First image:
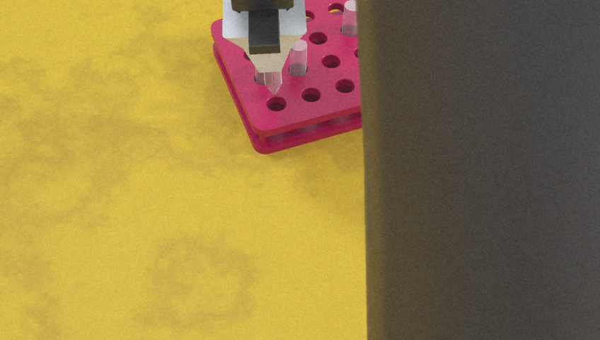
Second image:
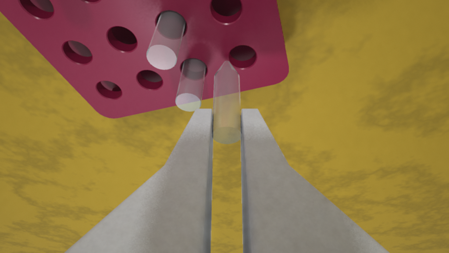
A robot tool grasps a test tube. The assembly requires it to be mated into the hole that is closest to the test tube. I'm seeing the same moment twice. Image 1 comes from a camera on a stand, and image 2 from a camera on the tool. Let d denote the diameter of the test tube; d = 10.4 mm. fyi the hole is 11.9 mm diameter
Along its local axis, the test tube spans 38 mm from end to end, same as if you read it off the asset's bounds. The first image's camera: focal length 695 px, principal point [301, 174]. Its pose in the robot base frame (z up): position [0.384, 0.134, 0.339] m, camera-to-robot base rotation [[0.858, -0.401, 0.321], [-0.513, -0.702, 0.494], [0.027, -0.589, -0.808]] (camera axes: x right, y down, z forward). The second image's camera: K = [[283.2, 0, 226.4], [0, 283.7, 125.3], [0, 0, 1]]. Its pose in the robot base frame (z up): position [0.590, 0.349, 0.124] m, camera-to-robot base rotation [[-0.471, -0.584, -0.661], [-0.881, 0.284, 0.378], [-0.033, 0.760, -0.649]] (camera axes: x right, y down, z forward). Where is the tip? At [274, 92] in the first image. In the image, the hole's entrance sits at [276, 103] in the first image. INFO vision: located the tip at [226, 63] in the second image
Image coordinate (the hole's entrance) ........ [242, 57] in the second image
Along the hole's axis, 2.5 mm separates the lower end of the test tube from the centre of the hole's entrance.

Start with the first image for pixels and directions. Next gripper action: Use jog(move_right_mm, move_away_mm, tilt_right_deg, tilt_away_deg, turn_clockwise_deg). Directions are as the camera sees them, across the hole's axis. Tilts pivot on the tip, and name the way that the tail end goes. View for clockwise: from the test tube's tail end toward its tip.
jog(1.2, -6.6, 3, 2, 0)
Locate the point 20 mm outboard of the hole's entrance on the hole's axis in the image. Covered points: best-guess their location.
[276, 80]
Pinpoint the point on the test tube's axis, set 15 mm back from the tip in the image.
[272, 76]
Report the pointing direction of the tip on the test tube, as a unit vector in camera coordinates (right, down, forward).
[0.02, 0.56, 0.83]
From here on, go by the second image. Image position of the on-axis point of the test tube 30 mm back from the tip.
[226, 117]
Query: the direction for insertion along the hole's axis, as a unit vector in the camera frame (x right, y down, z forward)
[0.03, -0.76, 0.65]
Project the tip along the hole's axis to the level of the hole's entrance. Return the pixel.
[227, 59]
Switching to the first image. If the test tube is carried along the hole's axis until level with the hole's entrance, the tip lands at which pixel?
[274, 95]
